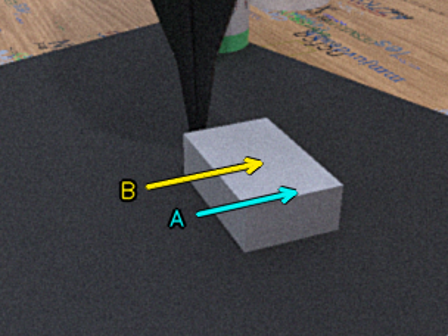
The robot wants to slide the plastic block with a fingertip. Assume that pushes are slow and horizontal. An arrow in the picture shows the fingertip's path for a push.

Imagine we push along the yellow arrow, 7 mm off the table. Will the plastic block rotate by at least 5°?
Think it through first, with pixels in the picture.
The push goes from (148, 186) to (259, 163).
In the picture, it goes mostly right.
The center of mass is at (256, 179). Projected to the push's height, it's at (256, 189).
The push's line passes above the center of mass.
Pushing right, above the center of mass, turns it clockwise.
Answer: Yes.
